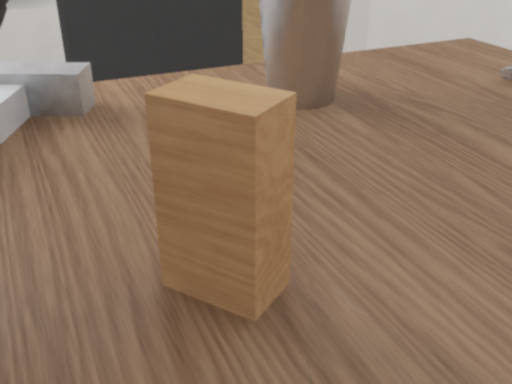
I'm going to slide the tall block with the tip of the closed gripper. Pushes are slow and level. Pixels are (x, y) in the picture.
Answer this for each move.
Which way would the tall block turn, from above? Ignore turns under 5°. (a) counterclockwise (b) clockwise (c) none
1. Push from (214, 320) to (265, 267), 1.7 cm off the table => a
